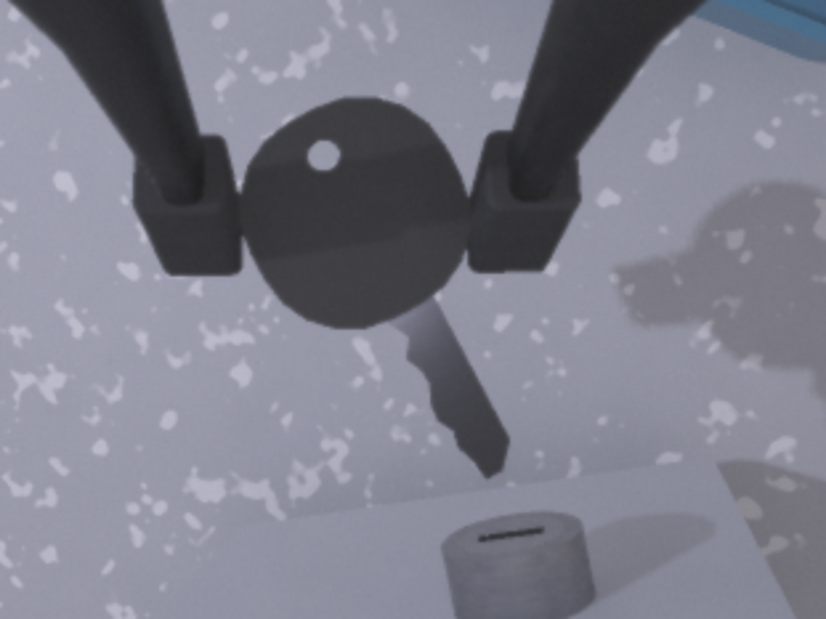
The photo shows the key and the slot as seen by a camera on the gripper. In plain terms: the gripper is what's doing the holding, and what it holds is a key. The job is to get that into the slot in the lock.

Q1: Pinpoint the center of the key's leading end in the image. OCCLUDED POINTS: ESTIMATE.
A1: (493, 474)
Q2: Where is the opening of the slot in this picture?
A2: (510, 534)
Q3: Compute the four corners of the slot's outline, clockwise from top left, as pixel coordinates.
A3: (479, 535), (544, 526), (543, 533), (477, 542)
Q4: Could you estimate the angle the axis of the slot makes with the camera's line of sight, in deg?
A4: 73°
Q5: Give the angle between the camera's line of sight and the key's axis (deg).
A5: 78°
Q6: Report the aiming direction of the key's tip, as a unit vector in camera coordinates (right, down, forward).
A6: [0.47, 0.88, 0.03]
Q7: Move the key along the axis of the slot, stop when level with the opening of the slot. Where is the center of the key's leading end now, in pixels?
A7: (507, 544)
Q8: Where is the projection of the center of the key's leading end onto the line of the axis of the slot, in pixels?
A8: (497, 466)
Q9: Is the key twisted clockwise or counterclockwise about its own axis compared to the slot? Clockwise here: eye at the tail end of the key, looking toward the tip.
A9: Counterclockwise
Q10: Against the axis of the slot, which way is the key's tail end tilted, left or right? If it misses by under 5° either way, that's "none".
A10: Left
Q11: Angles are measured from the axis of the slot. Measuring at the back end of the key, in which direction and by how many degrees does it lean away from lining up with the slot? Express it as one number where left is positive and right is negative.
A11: +17°
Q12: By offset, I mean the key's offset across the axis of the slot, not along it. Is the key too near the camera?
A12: Yes
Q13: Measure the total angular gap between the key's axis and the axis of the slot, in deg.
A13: 17°
